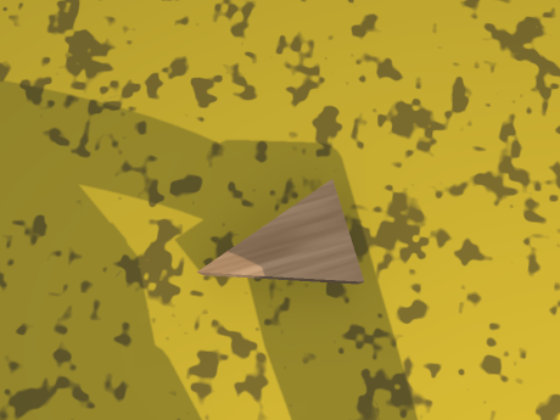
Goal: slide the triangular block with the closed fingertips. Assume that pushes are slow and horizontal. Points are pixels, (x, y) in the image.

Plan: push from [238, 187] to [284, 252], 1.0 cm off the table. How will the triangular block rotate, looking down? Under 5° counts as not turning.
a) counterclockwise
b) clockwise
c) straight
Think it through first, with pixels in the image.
In the image, it goes mostly down.
The center of mass is at [297, 246].
The push's line passes left of the center of mass.
Pushing down, left of the center of mass, turns it counterclockwise.
Answer: a
